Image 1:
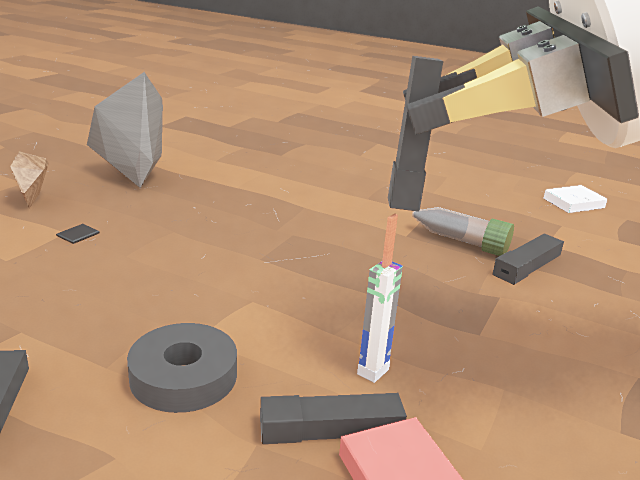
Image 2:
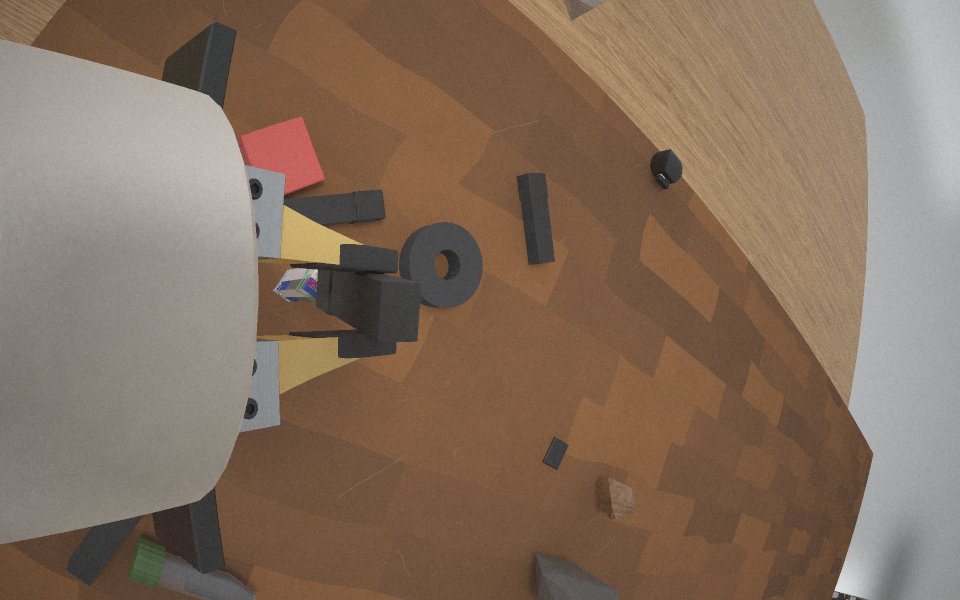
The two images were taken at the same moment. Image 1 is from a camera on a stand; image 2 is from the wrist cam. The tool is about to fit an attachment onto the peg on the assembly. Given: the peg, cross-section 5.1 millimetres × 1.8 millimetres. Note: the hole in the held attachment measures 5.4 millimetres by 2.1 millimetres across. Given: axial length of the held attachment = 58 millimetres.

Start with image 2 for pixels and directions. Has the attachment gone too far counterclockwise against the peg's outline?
Yes

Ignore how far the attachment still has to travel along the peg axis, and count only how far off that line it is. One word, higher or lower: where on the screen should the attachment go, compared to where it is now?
higher

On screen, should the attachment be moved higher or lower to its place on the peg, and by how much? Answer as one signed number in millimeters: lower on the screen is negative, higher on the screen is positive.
+1.5 mm

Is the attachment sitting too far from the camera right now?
No

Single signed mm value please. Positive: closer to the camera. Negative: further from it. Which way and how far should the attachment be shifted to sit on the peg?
-3.9

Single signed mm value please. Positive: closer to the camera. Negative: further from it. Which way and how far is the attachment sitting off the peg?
3.9

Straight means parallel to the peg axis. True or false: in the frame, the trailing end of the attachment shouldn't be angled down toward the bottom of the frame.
True

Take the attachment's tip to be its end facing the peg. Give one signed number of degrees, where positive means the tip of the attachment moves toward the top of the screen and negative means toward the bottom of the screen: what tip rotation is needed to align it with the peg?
-7

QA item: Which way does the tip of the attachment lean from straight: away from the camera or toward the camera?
The tip leans 4° away from the camera.

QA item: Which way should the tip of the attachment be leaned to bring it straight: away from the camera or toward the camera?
The tip should be leaned 4° toward the camera.
